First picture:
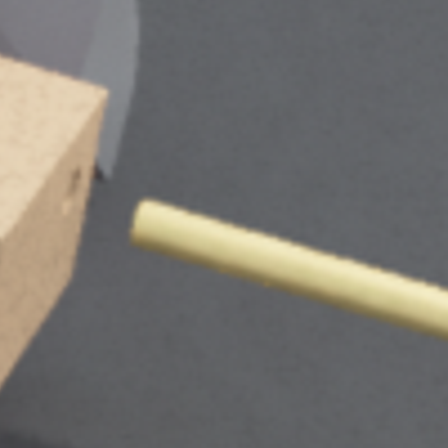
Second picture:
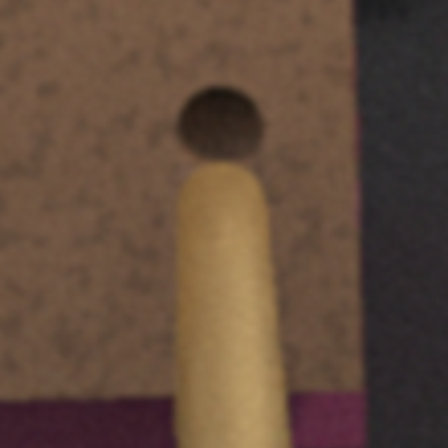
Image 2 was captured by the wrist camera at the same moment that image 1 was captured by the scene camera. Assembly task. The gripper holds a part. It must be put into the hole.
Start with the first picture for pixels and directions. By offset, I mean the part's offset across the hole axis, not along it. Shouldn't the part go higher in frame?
Yes
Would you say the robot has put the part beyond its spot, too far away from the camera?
Yes
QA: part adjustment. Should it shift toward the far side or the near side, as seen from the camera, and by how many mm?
Near side, 1 mm
